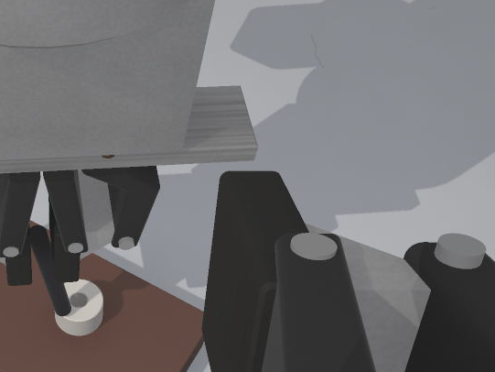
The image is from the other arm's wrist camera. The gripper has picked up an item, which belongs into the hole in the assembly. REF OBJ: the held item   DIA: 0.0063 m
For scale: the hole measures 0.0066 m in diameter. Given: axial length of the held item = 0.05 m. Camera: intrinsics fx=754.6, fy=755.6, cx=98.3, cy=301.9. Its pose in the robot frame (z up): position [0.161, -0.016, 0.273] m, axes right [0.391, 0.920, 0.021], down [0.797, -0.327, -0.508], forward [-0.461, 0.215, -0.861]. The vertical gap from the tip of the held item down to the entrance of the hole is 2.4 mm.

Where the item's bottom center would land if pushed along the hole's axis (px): (63, 312)
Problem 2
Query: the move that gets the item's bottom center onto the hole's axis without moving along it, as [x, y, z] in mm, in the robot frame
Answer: [-2.9, 7.4, 0.0]
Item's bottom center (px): (63, 308)
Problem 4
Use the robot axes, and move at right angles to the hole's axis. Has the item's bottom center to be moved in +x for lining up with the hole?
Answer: No
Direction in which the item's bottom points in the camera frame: [0.12, 0.48, 0.87]
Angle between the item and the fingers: 10 deg
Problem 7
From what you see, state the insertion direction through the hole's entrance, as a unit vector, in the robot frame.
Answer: [0.00, 0.00, -1.00]
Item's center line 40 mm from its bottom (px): (42, 250)
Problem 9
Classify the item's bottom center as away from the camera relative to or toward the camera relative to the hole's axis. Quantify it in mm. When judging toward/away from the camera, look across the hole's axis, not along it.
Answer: Toward, 5.3 mm
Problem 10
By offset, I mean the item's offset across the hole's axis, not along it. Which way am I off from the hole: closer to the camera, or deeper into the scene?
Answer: Closer to the camera.
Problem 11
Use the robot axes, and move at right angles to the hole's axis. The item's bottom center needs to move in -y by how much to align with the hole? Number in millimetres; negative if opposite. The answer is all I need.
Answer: -7.4
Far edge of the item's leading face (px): (63, 301)
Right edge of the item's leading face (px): (71, 308)
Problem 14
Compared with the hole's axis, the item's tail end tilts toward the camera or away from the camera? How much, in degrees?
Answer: Toward, 1 deg
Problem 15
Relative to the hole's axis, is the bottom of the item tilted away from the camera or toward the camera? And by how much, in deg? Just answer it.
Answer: Away, 1 deg
